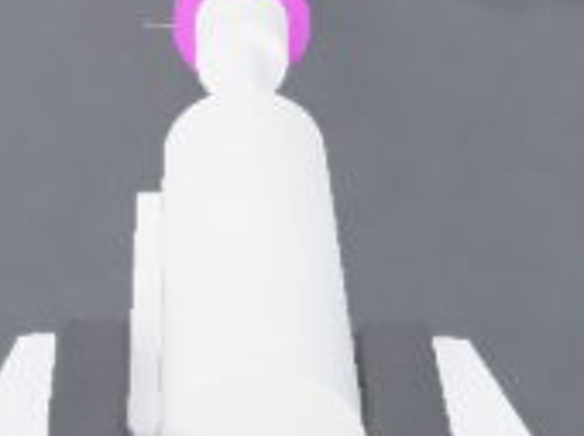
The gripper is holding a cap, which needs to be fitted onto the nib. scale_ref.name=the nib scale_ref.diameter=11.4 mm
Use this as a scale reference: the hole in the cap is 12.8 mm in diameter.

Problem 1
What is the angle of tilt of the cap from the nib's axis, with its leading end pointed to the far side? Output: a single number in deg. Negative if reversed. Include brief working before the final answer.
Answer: If it were straight, the cap would be seen about 22° from end-on
It's seen about 34° from end-on
Its tail end leans 34 - 22 = 12° to the far side, so its leading end points to the near side
So: -12
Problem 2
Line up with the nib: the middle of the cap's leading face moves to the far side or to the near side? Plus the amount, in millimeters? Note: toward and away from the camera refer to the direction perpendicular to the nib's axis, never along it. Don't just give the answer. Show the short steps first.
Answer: Leading end at [244, 156], nib at [242, 91]
Gap along the axis ≈ 12.9 mm
Pushed straight on, it lands at [243, 113]
Its miss has a component of 22.2 px to the far side
Scale that way ≈ 8.54 px/mm
Offset = 22.2 / 8.54 = 2.6 mm
So: 2.6 mm to the near side
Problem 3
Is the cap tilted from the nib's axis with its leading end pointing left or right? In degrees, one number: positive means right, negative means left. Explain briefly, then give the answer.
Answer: Leading end at [244, 156]
30 mm back along its center line: [256, 351]
If it were straight, that would be at [245, 289]
The difference has a component of 9.9 px right
At about 11.73 px/mm, that's 9.9 / 11.73 = 0.8 mm
Its tail end leans asin(0.8 / 30) = 2° that way, so its leading end points left
So: -2
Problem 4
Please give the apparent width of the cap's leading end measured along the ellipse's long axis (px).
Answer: 160
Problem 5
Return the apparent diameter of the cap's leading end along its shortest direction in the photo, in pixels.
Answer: 133
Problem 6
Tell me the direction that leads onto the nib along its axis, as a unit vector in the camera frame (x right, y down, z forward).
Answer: [0.02, -0.26, 0.96]
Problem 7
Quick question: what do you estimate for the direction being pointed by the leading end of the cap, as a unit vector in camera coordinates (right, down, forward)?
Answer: [-0.01, -0.45, 0.89]
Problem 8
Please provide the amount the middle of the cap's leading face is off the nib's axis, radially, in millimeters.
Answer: 2.6
